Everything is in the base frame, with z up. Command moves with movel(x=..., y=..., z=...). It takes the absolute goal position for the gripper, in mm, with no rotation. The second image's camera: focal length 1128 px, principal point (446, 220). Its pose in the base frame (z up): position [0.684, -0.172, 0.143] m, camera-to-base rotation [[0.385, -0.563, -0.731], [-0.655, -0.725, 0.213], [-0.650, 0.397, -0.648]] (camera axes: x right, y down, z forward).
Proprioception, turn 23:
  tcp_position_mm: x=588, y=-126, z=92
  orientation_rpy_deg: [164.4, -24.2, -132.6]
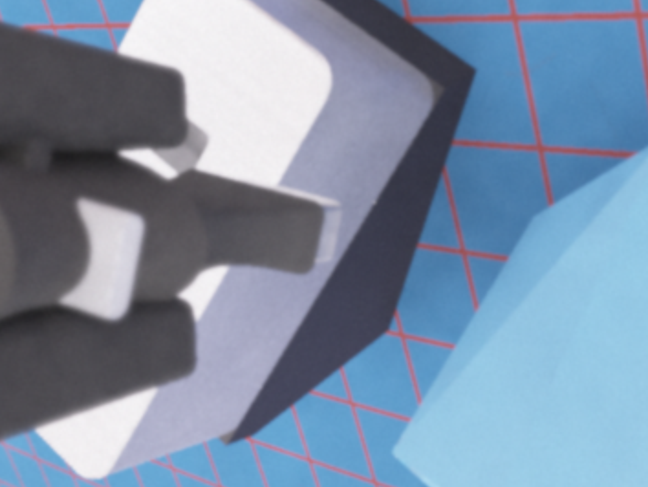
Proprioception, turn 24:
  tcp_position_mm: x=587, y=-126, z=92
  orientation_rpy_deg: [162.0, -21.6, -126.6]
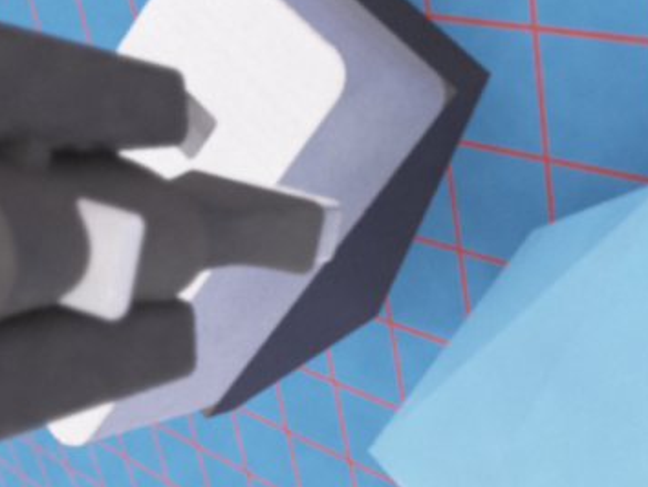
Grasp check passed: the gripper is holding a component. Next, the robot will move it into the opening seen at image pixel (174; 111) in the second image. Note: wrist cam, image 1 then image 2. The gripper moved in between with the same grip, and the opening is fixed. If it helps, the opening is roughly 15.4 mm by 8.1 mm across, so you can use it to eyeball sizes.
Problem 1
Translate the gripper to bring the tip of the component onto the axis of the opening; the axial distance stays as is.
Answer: movel(x=577, y=-94, z=96)

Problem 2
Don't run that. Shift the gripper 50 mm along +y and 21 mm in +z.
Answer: movel(x=587, y=-76, z=113)
